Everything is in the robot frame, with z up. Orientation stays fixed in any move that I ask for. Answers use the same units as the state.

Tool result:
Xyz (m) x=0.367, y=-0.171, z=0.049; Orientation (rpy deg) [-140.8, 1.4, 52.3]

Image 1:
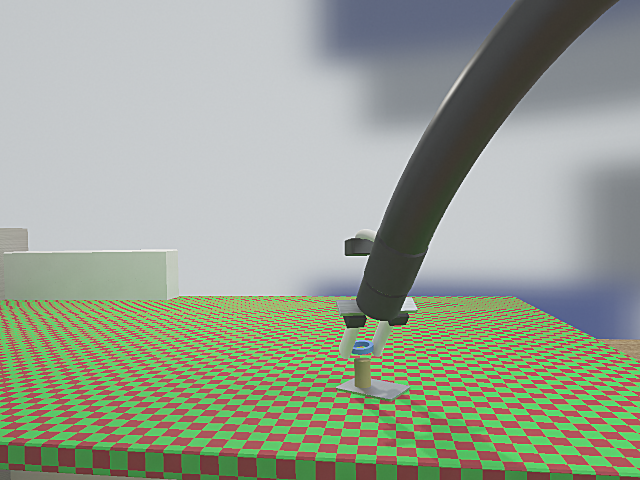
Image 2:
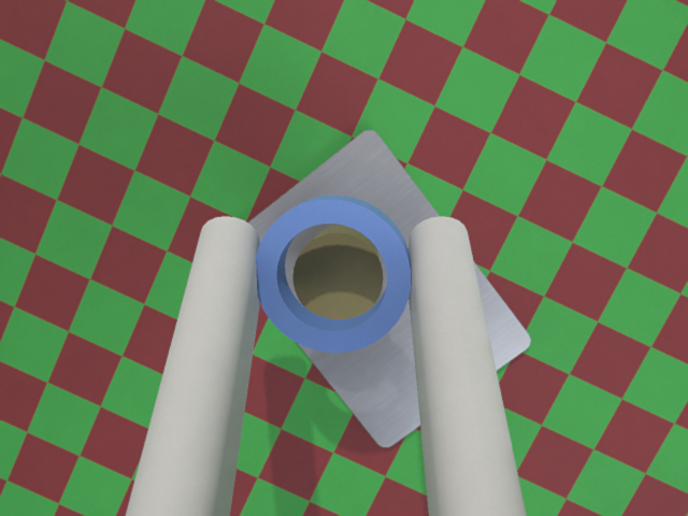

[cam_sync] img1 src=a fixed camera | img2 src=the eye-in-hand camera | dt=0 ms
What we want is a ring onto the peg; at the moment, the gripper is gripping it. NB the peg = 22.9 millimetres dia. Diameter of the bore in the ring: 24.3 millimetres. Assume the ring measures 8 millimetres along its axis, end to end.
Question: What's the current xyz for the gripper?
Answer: x=0.367, y=-0.171, z=0.049
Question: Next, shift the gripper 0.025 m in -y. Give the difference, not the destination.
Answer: x=0.000, y=-0.025, z=0.000
